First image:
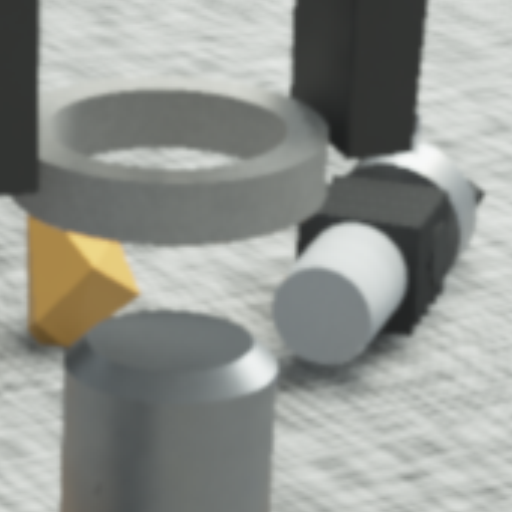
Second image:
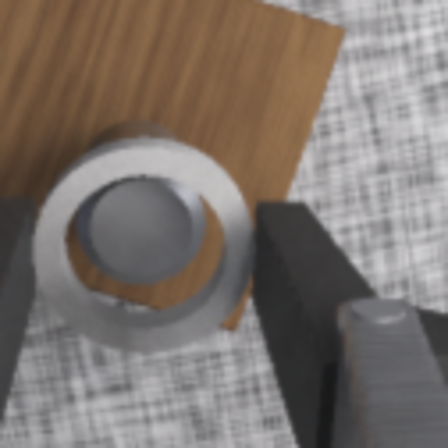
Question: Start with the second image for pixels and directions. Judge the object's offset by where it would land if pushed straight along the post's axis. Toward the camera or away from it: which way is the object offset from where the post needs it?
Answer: Toward
